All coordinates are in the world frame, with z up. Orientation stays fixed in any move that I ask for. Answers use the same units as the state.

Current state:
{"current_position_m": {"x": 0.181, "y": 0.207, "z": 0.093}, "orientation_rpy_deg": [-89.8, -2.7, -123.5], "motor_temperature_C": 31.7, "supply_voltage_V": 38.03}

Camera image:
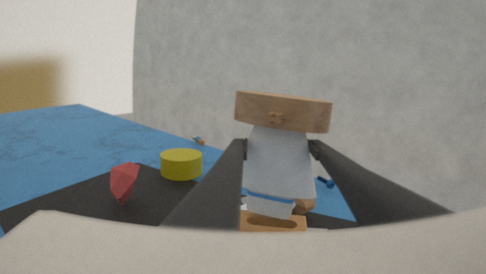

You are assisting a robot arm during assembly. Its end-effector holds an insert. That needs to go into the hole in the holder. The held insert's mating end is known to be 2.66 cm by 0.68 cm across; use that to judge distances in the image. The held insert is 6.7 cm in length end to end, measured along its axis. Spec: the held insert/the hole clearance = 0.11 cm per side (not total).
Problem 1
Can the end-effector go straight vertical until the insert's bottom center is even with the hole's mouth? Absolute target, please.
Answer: {"x": 0.181, "y": 0.207, "z": 0.090}
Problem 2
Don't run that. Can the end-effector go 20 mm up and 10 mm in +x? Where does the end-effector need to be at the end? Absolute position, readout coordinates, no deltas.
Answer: {"x": 0.191, "y": 0.207, "z": 0.113}
